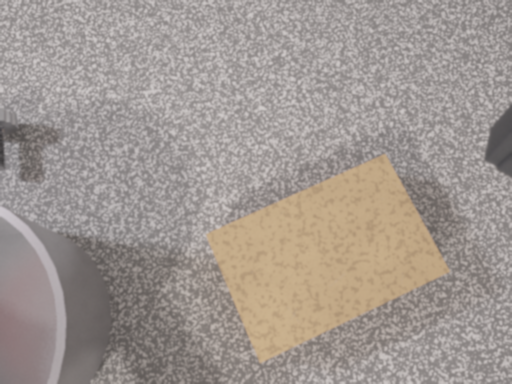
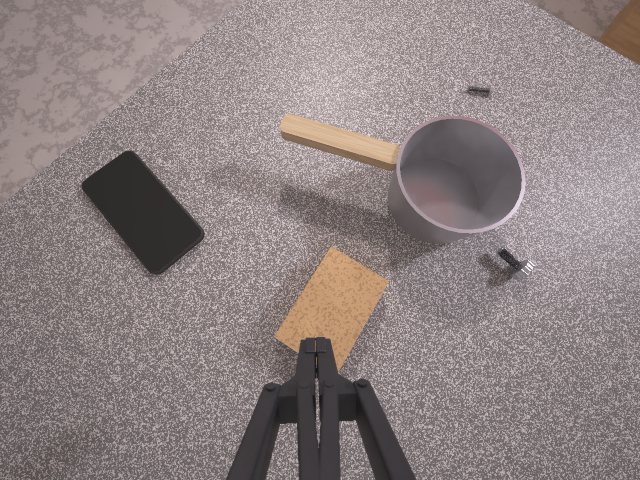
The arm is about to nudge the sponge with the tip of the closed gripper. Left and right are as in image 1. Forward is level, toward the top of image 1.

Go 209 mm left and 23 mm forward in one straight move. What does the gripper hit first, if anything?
Nothing
